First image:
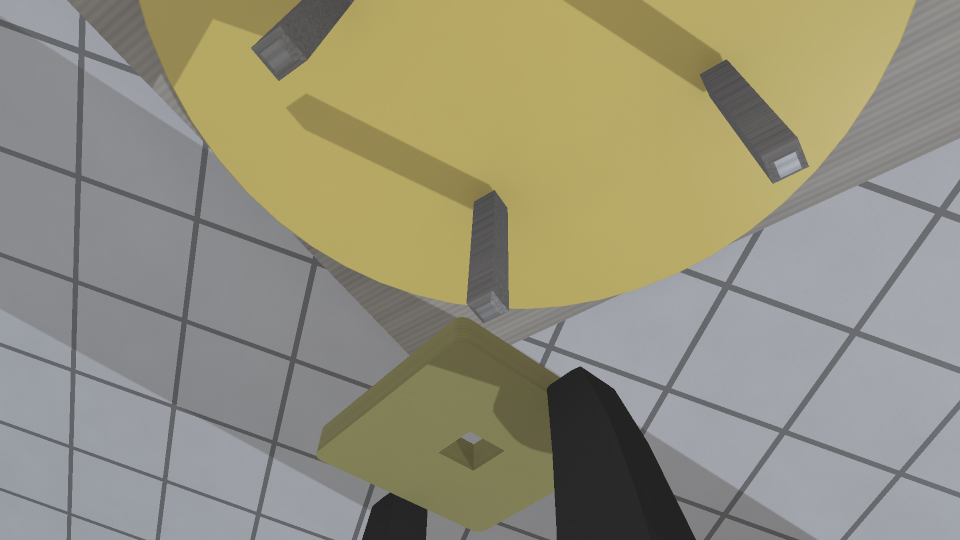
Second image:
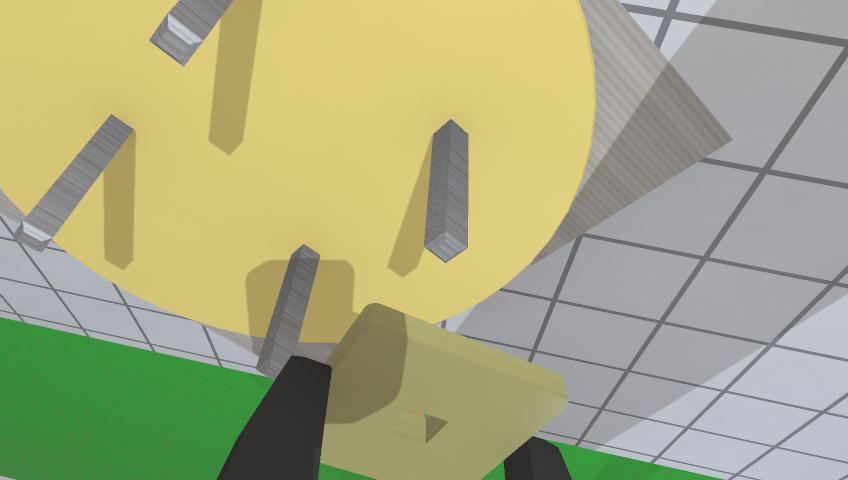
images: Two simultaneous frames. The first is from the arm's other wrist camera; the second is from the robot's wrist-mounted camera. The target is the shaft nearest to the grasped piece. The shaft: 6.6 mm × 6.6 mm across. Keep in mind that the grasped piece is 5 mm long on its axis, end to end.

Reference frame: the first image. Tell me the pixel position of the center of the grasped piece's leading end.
(471,425)
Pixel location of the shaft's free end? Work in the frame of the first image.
(487,311)
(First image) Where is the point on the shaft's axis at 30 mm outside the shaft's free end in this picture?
(484,420)
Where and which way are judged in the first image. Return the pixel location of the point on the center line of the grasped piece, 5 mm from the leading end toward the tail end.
(471,451)
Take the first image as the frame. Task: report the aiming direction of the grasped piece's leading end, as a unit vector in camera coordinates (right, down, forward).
[0.00, -0.64, 0.77]
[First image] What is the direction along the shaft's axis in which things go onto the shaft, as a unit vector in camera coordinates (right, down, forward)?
[0.03, -0.59, 0.81]
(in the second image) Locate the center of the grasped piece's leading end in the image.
(417,400)
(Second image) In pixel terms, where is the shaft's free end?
(445,251)
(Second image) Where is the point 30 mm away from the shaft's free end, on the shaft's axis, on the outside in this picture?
(440,369)
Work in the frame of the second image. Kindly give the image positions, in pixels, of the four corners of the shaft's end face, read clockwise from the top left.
(432,251), (445,242), (458,252), (445,261)
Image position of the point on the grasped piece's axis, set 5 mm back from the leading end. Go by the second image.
(417,425)
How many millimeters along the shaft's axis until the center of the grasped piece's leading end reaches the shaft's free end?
34.6 mm
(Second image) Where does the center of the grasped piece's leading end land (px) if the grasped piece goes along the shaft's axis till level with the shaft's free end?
(428,260)
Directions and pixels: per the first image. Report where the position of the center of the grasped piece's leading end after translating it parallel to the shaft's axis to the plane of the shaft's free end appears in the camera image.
(478,296)
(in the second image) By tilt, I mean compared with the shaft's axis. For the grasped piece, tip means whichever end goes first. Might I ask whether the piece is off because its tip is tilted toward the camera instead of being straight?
No
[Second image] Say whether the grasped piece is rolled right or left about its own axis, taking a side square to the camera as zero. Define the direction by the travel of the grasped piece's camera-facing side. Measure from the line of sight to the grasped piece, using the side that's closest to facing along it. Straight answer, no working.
right
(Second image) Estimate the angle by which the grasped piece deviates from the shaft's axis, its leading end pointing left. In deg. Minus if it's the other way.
3
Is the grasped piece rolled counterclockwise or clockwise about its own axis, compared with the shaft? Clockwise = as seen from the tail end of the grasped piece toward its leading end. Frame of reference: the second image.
counterclockwise
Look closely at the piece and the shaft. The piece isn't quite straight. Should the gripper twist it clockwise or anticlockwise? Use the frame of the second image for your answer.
clockwise
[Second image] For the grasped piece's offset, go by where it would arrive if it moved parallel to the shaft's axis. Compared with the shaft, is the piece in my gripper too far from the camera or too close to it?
It's too far from the camera.
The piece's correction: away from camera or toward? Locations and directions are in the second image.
Toward the camera.
